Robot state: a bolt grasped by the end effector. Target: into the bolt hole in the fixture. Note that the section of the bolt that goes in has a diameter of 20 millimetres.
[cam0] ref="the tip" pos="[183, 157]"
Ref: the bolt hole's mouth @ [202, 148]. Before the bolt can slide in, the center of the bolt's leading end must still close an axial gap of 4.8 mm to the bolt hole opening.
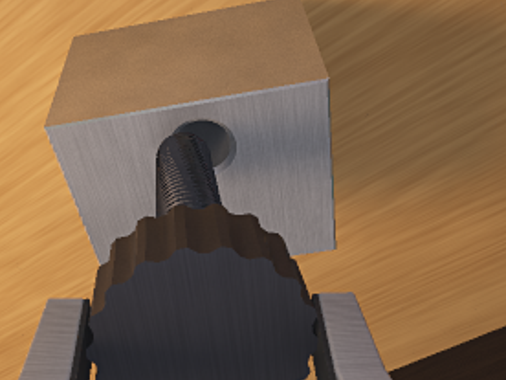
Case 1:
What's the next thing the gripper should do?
Swing the bolt's tail end 3° to the left and 12° further from the camera, pivoting on its tip. Move the bolt 7 mm to the right and 1 mm nearer to the camera. Then guide it straight in.
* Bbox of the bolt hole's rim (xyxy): [174, 123, 231, 172]
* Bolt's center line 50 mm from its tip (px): [189, 219]
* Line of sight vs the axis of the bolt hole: 32°
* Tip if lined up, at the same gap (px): [202, 155]
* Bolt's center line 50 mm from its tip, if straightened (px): [182, 250]
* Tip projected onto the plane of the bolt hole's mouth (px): [183, 150]
